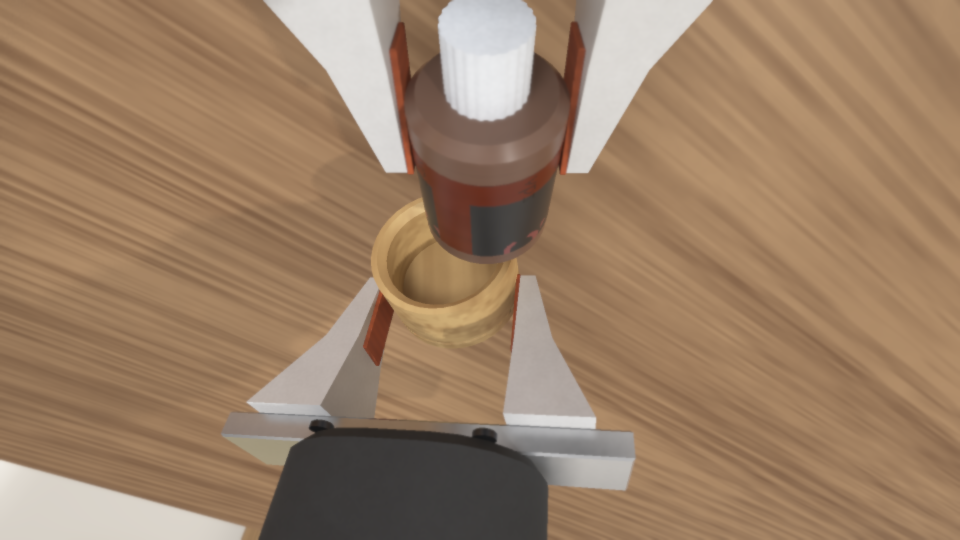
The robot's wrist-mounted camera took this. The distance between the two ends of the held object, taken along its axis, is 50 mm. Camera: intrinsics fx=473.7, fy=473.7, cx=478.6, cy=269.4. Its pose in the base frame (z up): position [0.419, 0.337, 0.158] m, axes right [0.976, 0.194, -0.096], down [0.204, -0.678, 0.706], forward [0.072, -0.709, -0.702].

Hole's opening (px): [441, 248]
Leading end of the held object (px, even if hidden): [486, 215]
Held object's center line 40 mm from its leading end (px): [486, 78]
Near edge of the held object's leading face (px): [501, 258]
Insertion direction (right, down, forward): [0.15, 0.50, 0.85]
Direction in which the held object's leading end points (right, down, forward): [0.01, 0.44, 0.90]
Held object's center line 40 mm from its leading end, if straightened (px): [452, 68]
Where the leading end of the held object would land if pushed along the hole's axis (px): [493, 244]

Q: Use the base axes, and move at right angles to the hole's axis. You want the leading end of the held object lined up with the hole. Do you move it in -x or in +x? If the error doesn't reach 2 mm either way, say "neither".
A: -x

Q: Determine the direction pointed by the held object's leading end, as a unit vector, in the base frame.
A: [0.17, -0.93, -0.32]

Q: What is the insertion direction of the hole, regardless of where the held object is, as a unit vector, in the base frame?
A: [0.31, -0.91, -0.26]

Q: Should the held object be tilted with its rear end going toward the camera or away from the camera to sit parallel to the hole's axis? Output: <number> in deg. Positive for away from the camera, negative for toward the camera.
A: 6

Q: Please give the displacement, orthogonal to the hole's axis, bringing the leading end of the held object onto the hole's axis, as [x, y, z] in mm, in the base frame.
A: [-12.9, -4.6, 0.7]

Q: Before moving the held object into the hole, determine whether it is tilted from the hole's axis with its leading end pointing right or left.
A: Left

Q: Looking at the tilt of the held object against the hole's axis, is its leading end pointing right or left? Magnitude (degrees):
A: Left, 7°

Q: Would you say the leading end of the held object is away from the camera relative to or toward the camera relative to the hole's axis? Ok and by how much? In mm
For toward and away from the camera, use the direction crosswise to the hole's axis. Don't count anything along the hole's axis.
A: Toward, 4 mm

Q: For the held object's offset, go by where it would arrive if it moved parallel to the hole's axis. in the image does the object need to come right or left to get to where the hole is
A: left

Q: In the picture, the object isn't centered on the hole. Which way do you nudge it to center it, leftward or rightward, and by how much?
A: Leftward, 13 mm
